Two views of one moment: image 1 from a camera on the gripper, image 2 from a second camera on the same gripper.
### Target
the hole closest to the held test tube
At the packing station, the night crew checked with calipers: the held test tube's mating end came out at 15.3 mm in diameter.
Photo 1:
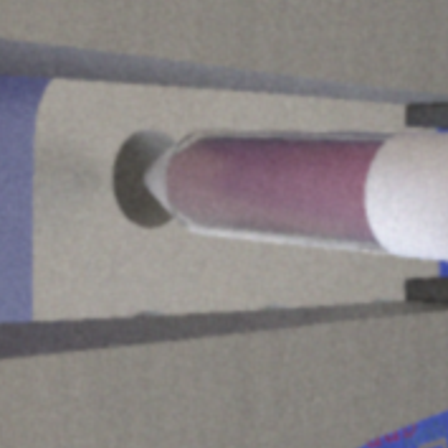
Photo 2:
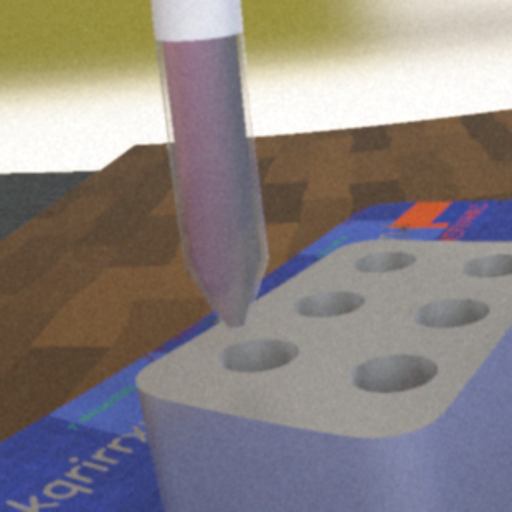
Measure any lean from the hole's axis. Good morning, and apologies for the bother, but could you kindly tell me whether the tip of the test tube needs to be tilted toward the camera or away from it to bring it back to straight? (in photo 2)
Toward
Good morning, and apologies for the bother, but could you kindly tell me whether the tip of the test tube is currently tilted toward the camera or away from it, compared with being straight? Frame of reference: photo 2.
Away
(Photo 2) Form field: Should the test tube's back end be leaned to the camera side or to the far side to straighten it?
The back end should be leaned 3.7° to the far side.
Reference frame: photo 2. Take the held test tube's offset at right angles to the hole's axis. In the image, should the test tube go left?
No
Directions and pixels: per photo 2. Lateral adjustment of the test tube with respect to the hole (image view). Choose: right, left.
Right
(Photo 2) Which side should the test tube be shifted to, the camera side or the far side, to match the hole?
The far side, 4.6 mm.
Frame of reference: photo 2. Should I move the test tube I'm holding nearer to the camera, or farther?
I should move it farther.
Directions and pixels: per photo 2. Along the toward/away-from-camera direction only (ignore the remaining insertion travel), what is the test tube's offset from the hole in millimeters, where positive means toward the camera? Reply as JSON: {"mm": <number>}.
{"mm": 4.6}
